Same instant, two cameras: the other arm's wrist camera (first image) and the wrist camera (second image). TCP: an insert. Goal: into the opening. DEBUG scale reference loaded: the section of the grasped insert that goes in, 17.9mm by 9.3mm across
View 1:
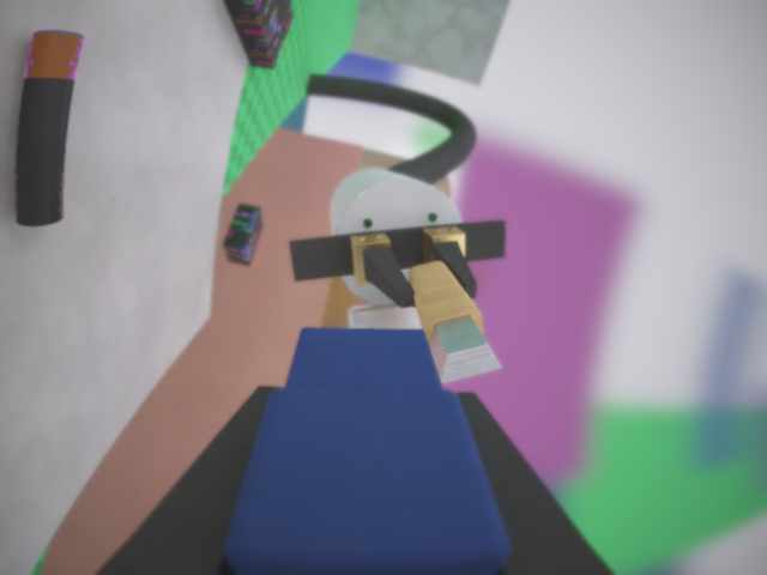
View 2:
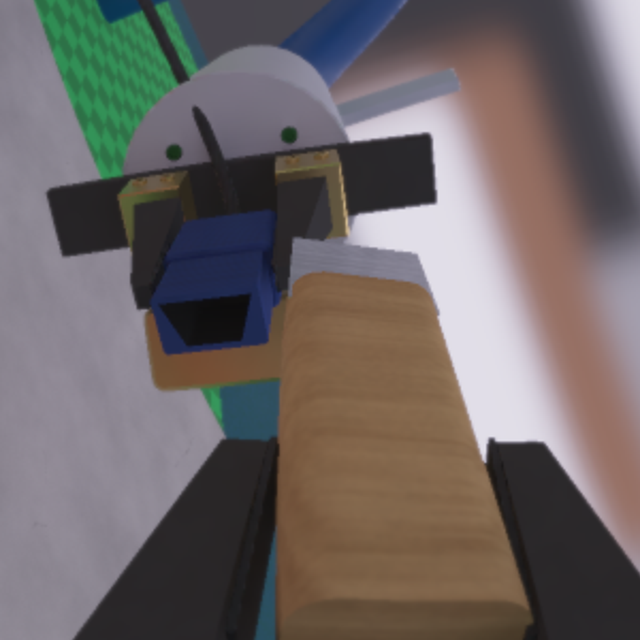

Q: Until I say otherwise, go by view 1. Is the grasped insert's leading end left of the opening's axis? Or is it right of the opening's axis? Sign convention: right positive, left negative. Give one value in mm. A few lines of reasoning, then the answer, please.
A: Tip at (468, 363), opening at (362, 359)
Gap along the axis ≈ 23.3 mm
Pushed straight in, it lands at (496, 422)
Its miss has a component of 111.8 px right
Scale that way ≈ 5.3 px/mm
Offset = 111.8 / 5.3 = 21.1 mm
So: +21.1
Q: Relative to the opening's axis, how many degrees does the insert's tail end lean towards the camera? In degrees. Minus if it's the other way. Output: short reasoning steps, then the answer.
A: Tip at (468, 363)
50 mm back along its center line: (434, 290)
If it were straight, that would be at (434, 290)
The difference has a component of 0.0 px farther from the camera
At about 2.41 px/mm, that's 0.0 / 2.41 = 0.0 mm
Its tail end leans asin(0.0 / 50) = 0° that way
So: 0
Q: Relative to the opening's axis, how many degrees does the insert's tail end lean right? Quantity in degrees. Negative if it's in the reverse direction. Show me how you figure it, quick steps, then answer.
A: Tip at (468, 363)
50 mm back along its center line: (434, 290)
If it were straight, that would be at (434, 290)
The difference has a component of 0.0 px right
At about 2.64 px/mm, that's 0.0 / 2.64 = 0.0 mm
Its tail end leans asin(0.0 / 50) = 0° that way
So: 0
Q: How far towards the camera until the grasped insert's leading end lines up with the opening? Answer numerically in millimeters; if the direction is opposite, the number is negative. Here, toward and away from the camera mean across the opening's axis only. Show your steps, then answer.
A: Tip at (468, 363), opening at (362, 359)
Gap along the axis ≈ 23.3 mm
Pushed straight in, it lands at (496, 422)
Its miss has a component of 98.1 px farther from the camera
Scale that way ≈ 3.98 px/mm
Offset = 98.1 / 3.98 = 24.6 mm
So: +24.6
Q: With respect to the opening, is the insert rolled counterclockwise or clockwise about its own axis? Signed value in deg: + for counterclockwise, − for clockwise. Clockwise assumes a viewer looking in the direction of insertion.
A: -16
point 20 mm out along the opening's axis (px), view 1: (361, 310)
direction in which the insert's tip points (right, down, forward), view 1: [0.04, 0.34, -0.94]
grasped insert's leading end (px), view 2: (350, 273)
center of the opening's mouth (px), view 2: (209, 321)
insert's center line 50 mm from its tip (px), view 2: (383, 520)
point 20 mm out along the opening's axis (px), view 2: (192, 378)
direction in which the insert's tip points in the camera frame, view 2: [-0.10, -0.34, 0.93]
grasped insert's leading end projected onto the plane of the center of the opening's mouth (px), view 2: (344, 221)
